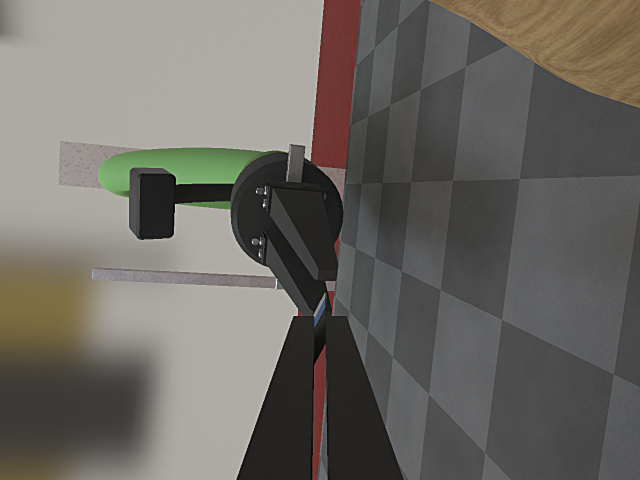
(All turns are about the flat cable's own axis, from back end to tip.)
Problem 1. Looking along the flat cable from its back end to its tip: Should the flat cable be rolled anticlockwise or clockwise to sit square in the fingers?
Anticlockwise
